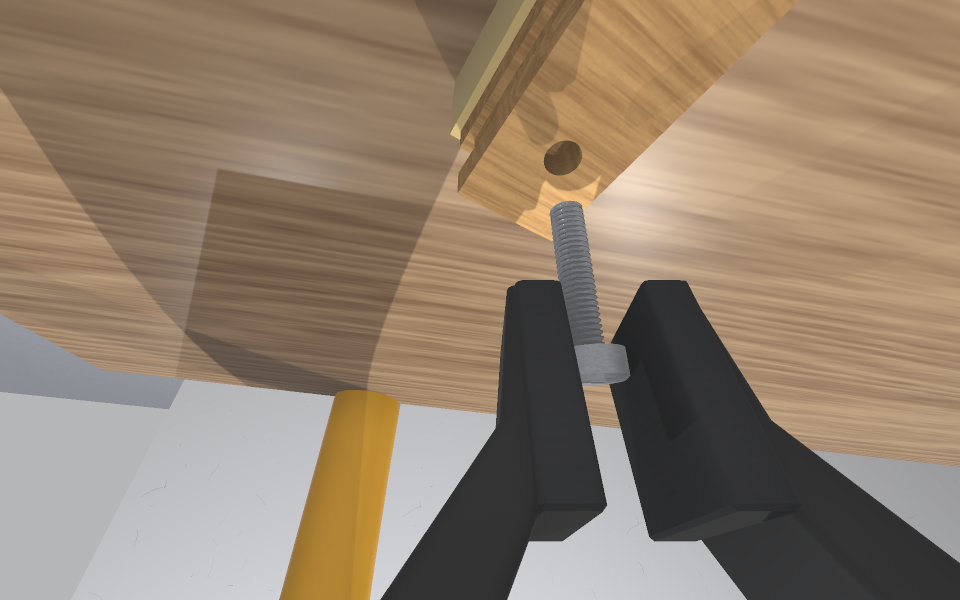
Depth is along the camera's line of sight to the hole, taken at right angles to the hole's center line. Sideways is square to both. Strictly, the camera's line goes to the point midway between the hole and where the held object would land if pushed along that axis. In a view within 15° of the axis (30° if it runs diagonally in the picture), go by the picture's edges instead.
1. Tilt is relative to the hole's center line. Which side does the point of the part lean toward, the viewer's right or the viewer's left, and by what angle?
The viewer's right, 5°

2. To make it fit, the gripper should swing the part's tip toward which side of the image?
Left

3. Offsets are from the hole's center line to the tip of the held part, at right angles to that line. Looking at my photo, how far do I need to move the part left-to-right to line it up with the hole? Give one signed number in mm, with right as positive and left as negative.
+1.7 mm

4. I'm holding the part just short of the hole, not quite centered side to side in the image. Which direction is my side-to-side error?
Leftward.

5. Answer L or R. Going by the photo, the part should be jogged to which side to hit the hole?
R

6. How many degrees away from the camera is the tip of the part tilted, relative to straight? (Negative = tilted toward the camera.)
-18°

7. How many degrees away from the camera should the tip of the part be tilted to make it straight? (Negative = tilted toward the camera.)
18°

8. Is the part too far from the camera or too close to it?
Too far from the camera, by 3.9 mm.
